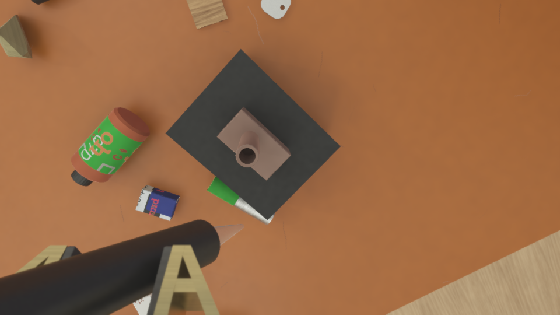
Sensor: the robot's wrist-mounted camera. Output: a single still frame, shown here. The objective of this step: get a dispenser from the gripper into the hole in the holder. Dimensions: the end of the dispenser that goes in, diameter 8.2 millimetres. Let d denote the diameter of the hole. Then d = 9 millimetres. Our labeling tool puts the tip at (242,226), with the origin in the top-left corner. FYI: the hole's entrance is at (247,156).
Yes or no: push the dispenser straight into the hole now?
No. Swing the dispenser's rear end 29.5 degrees to the right and 10.4 degrees toward the bottom of the picture, pivoting on its tip. Shift the dispenser 10.9 mm toward the top of the picture. Then slide it straight in.
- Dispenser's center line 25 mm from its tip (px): (196,244)
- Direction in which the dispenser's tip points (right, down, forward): [0.44, -0.03, 0.90]
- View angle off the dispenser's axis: 35.0 degrees
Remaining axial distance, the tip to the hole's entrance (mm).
Hard to tell when looking along the axis: probably 56 to 75 mm. A look from the side would settle it.
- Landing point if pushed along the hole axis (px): (248,175)
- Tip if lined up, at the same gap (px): (240,197)
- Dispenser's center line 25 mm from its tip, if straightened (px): (237,263)
